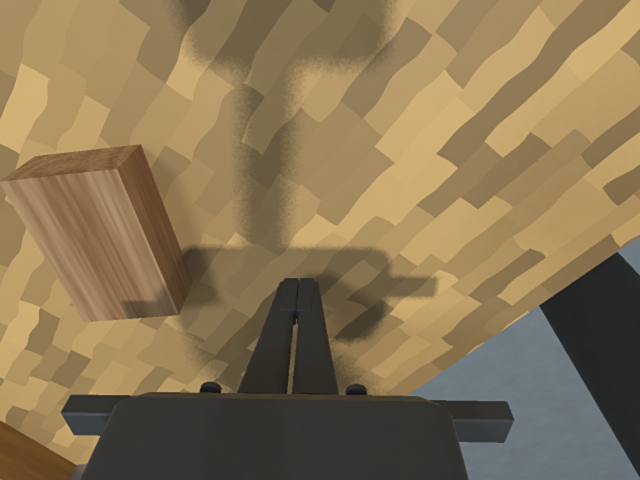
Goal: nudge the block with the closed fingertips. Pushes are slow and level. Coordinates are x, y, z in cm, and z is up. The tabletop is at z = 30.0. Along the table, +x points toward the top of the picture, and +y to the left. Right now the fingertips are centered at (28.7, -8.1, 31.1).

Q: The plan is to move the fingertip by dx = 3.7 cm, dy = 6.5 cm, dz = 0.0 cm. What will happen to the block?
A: It slides, and turns counterclockwise by about 35° (seen from above).

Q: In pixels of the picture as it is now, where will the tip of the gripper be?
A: (88, 190)

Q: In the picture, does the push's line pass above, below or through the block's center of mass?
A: Above it
